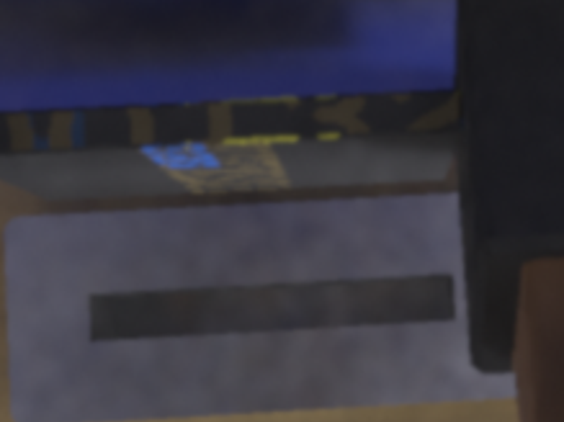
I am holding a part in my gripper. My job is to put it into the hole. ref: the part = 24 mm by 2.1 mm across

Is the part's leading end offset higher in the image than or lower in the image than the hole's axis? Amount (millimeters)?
7.9 mm higher
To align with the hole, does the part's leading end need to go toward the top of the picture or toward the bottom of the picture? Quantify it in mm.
7.9 mm down
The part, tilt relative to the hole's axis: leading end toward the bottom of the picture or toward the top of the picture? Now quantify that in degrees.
0 deg
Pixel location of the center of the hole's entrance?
(273, 307)
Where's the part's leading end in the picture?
(246, 173)
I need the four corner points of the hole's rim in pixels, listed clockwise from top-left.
(88, 293), (453, 273), (456, 320), (90, 341)
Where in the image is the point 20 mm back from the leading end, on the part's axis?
(224, 144)
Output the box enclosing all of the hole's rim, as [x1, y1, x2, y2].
[88, 273, 456, 341]
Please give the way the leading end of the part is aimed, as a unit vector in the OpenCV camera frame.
[-0.08, 0.09, 0.99]
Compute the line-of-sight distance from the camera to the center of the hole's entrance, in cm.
15.7 cm
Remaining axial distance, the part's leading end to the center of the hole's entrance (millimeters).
Hard to tell from nearly end-on: roughly 16 to 33 mm. A side view would settle it.
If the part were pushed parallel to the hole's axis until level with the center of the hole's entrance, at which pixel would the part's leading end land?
(263, 193)
